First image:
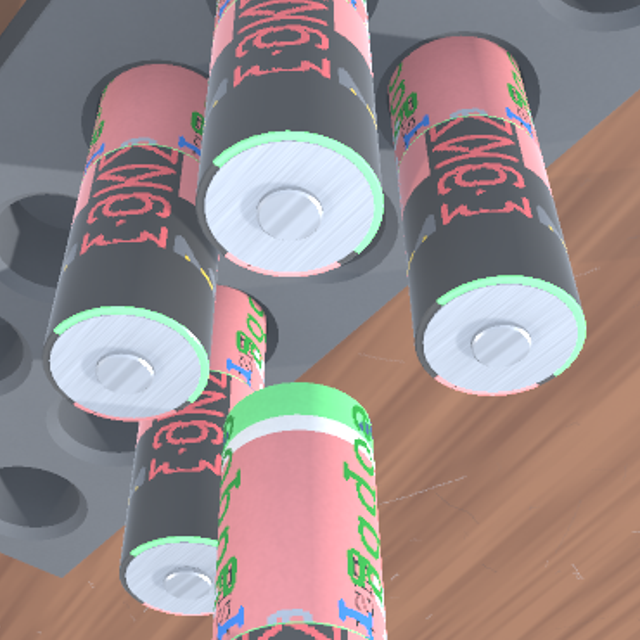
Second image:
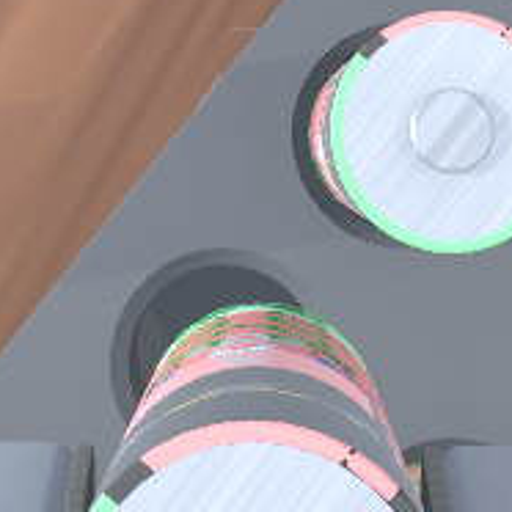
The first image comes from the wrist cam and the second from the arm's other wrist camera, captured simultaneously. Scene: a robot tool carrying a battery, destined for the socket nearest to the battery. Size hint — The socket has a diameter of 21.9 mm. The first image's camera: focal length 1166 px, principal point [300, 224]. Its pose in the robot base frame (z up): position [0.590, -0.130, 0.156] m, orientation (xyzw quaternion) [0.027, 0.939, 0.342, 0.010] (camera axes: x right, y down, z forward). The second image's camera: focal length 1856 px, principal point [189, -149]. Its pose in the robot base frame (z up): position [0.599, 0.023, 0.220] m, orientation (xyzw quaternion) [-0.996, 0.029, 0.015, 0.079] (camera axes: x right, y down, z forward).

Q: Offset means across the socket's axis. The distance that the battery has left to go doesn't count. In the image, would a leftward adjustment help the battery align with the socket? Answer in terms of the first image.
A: No
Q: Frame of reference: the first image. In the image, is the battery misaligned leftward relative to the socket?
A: Yes
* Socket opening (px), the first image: [322, 228]
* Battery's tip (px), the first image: [297, 430]
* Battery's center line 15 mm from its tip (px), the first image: [298, 518]
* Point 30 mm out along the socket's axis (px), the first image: [325, 356]
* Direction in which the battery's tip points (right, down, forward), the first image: [-0.01, -0.64, 0.77]
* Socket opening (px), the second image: [223, 364]
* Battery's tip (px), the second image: [262, 421]
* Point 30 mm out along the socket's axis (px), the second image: [218, 400]
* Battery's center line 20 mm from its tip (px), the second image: [260, 461]
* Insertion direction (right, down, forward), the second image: [0.04, 0.16, 0.99]
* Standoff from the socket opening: 44.4 mm
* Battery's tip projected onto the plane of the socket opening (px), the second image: [260, 364]
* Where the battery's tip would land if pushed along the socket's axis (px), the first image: [298, 228]
